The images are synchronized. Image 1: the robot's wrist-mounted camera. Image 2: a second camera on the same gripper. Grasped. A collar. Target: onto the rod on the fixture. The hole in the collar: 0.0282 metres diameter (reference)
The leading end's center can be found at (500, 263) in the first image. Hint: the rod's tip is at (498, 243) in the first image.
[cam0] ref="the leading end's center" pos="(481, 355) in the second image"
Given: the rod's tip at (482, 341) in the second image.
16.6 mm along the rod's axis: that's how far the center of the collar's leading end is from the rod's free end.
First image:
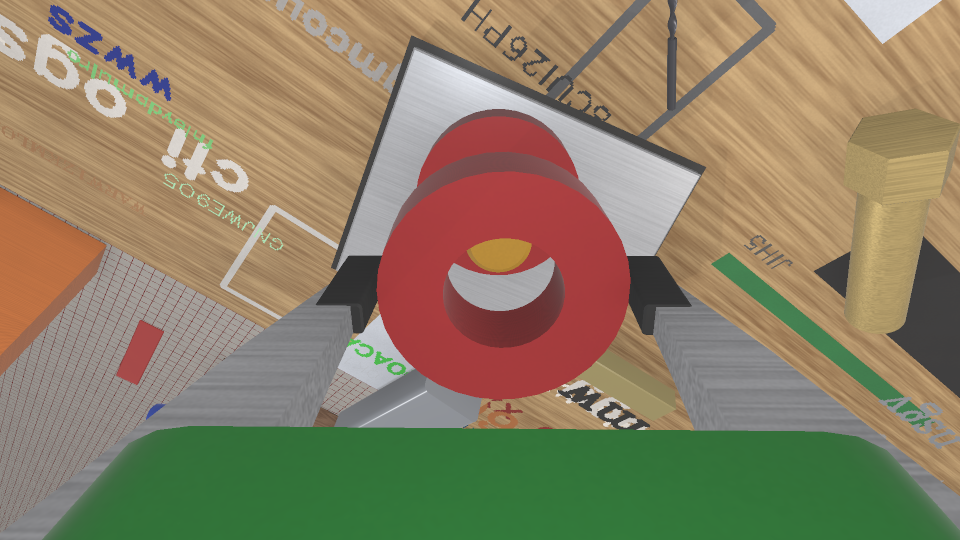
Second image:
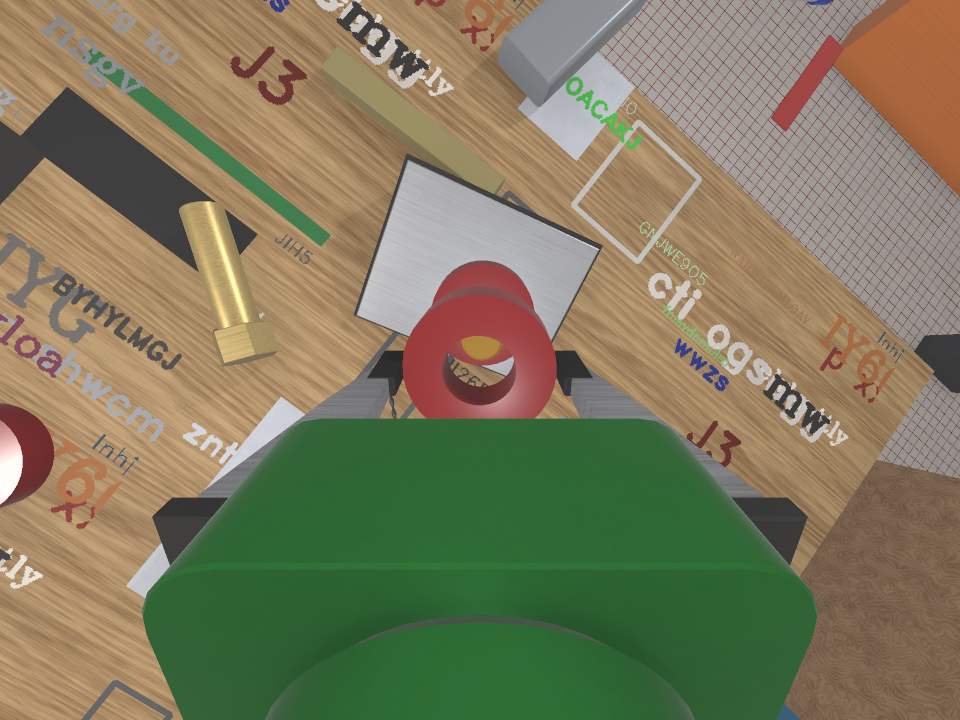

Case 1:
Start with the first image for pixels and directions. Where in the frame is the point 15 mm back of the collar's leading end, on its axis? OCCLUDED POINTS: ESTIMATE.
(503, 288)
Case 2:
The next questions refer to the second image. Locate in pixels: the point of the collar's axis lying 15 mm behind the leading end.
(479, 368)
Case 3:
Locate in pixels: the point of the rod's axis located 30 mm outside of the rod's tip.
(482, 365)
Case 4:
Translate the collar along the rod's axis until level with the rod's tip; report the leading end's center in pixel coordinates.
(481, 343)
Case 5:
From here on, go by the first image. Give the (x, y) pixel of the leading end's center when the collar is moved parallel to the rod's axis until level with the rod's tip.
(500, 241)
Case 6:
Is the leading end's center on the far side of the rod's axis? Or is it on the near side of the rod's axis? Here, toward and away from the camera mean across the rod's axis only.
near side
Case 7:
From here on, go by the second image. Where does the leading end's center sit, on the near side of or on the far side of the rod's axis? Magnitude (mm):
far side, 0.7 mm
